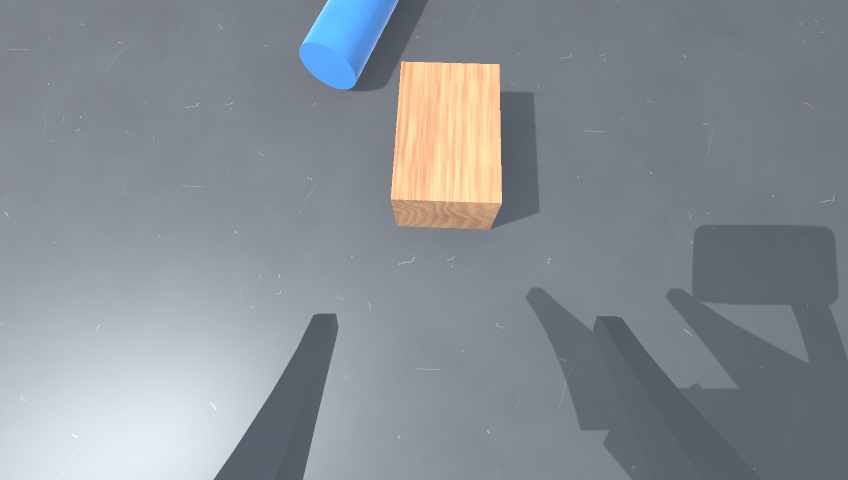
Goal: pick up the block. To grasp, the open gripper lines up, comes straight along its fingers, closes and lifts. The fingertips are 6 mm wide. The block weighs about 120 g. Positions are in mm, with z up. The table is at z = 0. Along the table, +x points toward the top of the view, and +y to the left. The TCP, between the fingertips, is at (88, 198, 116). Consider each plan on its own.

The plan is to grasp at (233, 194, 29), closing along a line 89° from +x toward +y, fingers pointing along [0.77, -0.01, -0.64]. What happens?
It's held firmly, and lifts cleanly.

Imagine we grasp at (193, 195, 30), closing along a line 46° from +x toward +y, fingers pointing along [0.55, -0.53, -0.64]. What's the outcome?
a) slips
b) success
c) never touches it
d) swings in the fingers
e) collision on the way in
e

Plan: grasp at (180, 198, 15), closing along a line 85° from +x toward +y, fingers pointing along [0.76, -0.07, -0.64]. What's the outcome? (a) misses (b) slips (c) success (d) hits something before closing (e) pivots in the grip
c

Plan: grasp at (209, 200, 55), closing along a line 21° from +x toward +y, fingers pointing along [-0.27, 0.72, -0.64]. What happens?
The fingers miss it, and close on air.

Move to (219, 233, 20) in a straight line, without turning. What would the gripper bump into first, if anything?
The block

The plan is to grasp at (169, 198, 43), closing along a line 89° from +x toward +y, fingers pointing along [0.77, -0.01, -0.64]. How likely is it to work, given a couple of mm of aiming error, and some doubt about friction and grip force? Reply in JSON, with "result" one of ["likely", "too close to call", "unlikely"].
{"result": "unlikely"}

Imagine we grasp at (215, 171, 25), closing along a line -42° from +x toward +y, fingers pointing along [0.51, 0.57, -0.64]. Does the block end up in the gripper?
No.

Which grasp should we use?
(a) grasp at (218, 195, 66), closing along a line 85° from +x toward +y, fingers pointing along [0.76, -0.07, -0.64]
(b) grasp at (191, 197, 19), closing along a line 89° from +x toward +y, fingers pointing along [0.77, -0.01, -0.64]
(b)

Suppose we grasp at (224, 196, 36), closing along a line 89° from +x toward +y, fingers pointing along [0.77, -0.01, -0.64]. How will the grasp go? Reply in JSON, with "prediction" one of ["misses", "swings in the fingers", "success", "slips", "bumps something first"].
{"prediction": "success"}

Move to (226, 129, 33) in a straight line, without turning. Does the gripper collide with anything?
Yes

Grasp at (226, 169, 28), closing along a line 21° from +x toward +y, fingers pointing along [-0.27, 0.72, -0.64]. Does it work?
No.

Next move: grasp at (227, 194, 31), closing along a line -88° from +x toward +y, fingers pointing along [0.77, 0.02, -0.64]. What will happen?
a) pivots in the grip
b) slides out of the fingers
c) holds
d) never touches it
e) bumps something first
c

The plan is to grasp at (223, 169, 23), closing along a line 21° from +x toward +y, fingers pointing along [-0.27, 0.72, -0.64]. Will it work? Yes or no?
No

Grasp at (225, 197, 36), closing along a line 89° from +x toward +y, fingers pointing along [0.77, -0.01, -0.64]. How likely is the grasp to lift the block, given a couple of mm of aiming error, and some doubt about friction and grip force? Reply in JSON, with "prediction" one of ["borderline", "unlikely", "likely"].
{"prediction": "likely"}
